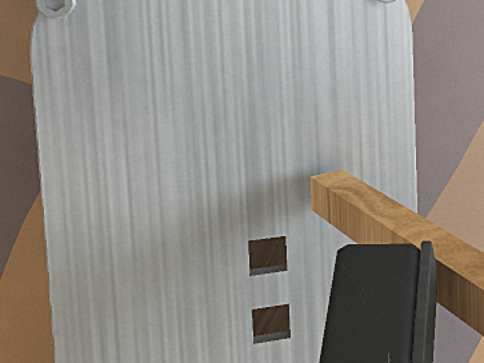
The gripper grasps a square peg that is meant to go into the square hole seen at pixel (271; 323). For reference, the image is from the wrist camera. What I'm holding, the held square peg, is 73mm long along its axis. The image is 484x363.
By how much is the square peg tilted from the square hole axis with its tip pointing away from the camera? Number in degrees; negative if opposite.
-2
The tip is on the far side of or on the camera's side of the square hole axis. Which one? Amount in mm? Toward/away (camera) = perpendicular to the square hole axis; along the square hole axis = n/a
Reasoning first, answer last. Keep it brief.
Tip at (327, 189), square hole at (271, 323)
Gap along the axis ≈ 5.2 mm
Pushed straight in, it lands at (324, 181)
Its miss has a component of 129.0 px towards the camera
Scale that way ≈ 4.52 px/mm
Offset = 129.0 / 4.52 = 28.5 mm
Answer: 28.5 mm to the camera's side
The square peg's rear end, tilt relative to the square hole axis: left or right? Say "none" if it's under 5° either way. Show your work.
Tip at (327, 189)
50 mm back along its center line: (466, 281)
If it were straight, that would be at (356, 303)
The difference has a component of 114.5 px right
At about 6.75 px/mm, that's 114.5 / 6.75 = 17.0 mm
Its rear end leans asin(17.0 / 50) = 20° that way, so its tip points left
Answer: right
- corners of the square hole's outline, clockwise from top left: (251, 309), (289, 303), (290, 337), (253, 344)
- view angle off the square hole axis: 27°
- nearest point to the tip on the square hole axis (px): (271, 336)
